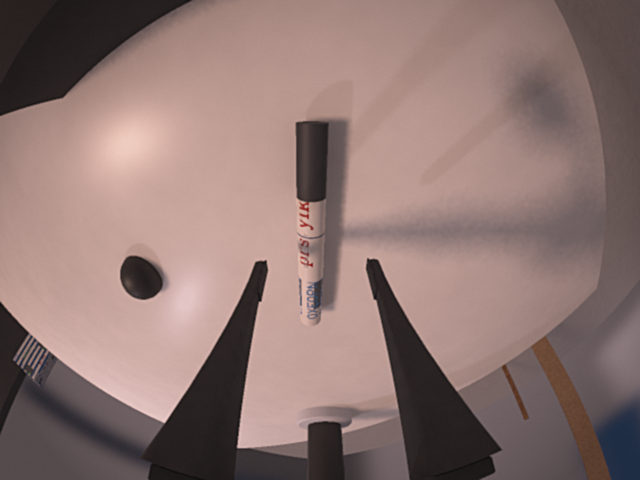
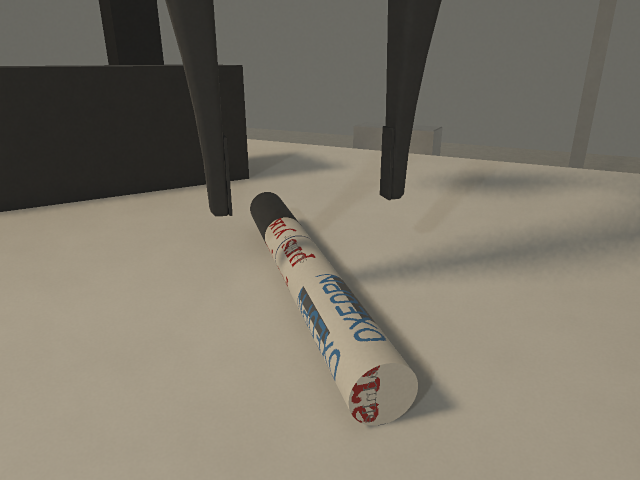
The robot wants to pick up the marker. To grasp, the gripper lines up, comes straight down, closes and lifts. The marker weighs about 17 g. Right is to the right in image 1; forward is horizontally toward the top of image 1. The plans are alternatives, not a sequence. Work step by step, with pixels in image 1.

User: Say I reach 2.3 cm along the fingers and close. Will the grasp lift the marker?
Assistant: Open fingertips: (273, 241) and (359, 240)
Their height above the table: 0.7 cm
Way in: clear.
The fingers overlap it by 0.9 cm from their tips.
Width at the pads: 1.5 cm
Once gripped, the pads press on it head-on.
Weight: about 17 g
Center of mass: (310, 242), 0.0 cm horizontally from the middle of where it's gripped
The pads can hold that.
Answer: Yes

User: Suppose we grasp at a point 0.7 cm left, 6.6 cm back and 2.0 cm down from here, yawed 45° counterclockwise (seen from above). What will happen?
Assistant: Open fingertips: (286, 330) and (332, 298)
Their height above the table: 0.9 cm
Way in: clear.
The fingers overlap it by 0.7 cm from their tips.
They meet a corner or a slope.
That's too steep for friction to hold.
Answer: It slips out as the fingers close.
